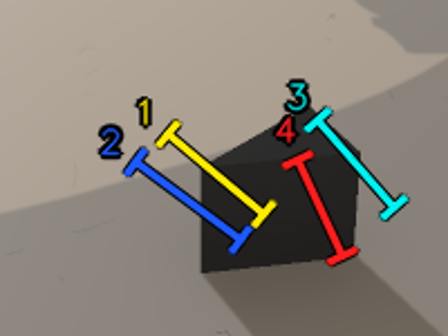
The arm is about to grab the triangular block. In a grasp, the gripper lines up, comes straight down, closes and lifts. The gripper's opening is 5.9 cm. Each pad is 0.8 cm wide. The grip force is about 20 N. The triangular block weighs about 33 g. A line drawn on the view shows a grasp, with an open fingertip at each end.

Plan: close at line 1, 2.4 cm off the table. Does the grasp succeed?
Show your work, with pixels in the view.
Open fingertips: (168, 134) and (263, 214)
Way in: clear.
The fingers overlap it by 1.9 cm from their tips.
Width at the pads: 1.4 cm
Once gripped, the pads press on it about 20° from head-on.
Weight: about 33 g
Center of mass: (289, 194), 1.6 cm horizontally from the middle of where it's gripped
The pads can hold that.
Answer: Yes
